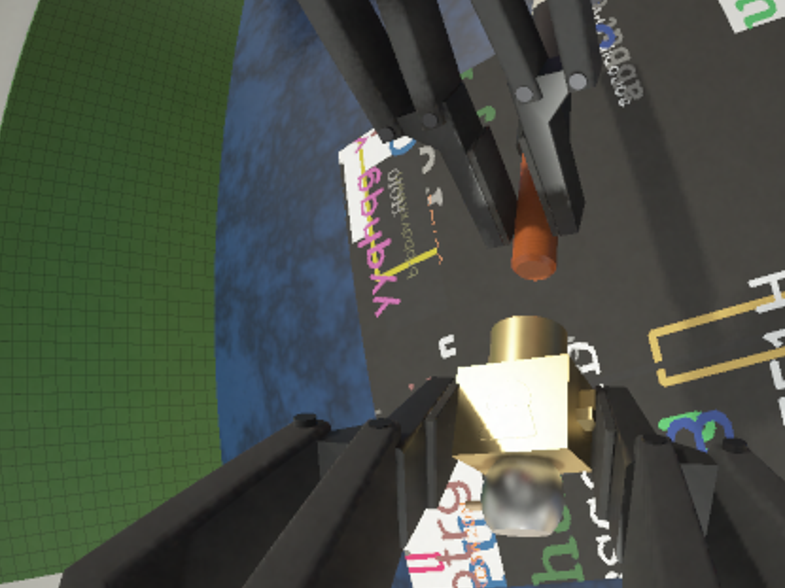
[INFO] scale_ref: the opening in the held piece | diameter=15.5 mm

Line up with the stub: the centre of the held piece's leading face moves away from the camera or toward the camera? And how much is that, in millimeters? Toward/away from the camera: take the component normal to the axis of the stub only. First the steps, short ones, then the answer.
Leading end at (529, 333), stub at (533, 270)
Gap along the axis ≈ 29.9 mm
Pushed straight on, it lands at (535, 244)
Its miss has a component of 26.5 px toward the camera
Scale that way ≈ 1.85 px/mm
Offset = 26.5 / 1.85 = 14.3 mm
Final answer: away, 14.3 mm

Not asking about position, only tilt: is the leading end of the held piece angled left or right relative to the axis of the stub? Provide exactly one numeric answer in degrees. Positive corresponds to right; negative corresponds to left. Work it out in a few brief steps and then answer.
Leading end at (529, 333)
50 mm back along its center line: (521, 518)
If it were straight, that would be at (517, 518)
The difference has a component of 4.3 px right
At about 4.14 px/mm, that's 4.3 / 4.14 = 1.0 mm
Its tail end leans asin(1.0 / 50) = 1° that way, so its leading end points left
Final answer: -1
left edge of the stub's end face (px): (516, 269)
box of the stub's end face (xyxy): [516, 261, 551, 280]
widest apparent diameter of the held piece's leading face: 76 px
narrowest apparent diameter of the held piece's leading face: 35 px
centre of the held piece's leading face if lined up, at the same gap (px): (527, 355)
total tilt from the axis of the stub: 1°
